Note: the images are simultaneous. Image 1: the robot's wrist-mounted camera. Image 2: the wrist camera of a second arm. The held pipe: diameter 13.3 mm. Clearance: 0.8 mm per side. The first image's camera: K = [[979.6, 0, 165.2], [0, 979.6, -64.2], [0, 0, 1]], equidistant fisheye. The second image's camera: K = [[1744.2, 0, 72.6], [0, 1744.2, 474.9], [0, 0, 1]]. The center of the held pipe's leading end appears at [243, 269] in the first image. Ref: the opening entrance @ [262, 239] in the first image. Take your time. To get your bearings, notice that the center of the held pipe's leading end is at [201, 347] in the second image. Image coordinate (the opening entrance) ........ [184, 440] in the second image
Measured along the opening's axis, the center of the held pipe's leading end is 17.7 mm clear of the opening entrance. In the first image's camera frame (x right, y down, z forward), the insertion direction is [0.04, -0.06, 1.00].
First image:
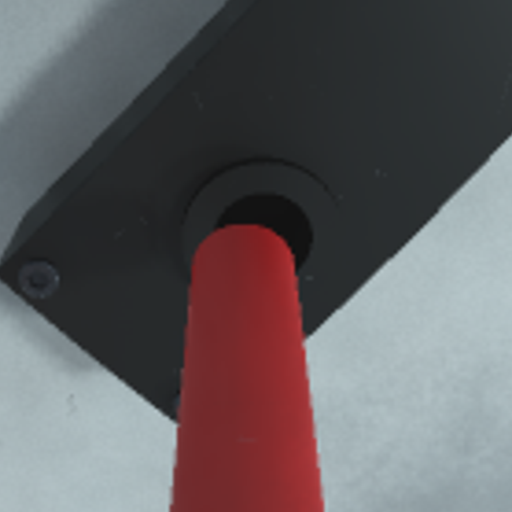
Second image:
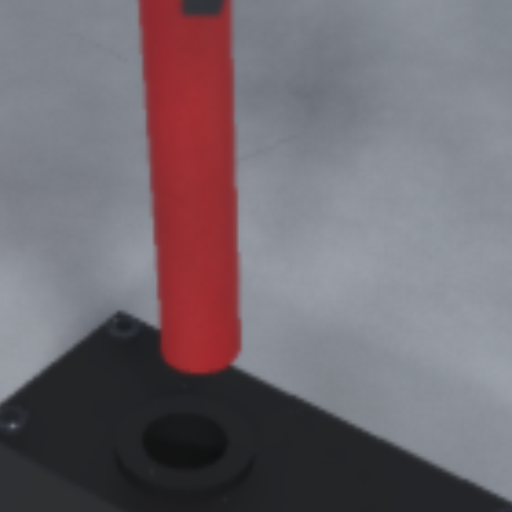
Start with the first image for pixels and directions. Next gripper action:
Tilt the held pipe's tail end 4° to the near side, pivoting on its tip. Shift the held pipe 3.2 mm right and 3.1 mm to the far side. Then slide it straight in.
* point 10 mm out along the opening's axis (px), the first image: [266, 265]
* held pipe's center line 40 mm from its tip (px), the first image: [246, 455]
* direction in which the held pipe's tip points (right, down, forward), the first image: [0.06, -0.13, 0.99]
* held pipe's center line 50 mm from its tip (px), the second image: [188, 82]
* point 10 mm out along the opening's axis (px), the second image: [186, 397]
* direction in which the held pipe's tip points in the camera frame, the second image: [0.09, 0.74, 0.67]
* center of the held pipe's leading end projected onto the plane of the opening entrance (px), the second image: [197, 426]
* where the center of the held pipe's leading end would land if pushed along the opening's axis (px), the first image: [239, 223]

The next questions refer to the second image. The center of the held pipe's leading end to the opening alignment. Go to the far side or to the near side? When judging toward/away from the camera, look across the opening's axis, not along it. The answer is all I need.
near side

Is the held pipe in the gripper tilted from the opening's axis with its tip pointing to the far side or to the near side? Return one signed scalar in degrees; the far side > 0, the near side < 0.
-1
